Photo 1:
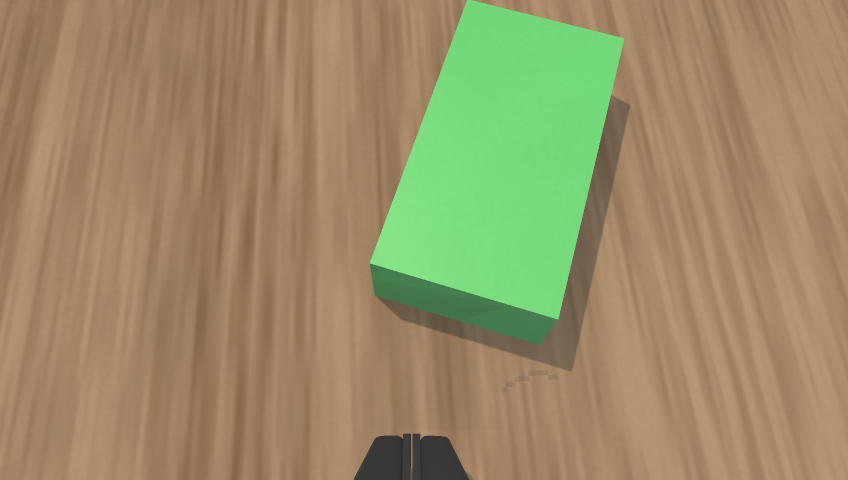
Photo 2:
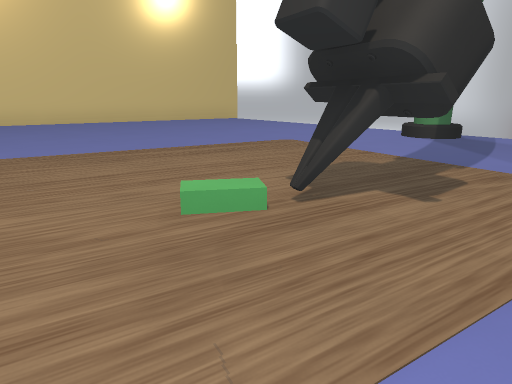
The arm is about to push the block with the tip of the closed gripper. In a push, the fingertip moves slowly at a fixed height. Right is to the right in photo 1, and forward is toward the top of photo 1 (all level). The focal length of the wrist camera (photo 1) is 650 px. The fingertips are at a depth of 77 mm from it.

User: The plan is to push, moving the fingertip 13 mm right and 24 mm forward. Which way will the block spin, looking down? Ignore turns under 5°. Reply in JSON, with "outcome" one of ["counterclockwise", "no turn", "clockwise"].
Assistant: {"outcome": "counterclockwise"}

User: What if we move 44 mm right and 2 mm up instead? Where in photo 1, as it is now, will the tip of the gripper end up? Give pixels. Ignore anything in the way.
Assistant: (791, 447)
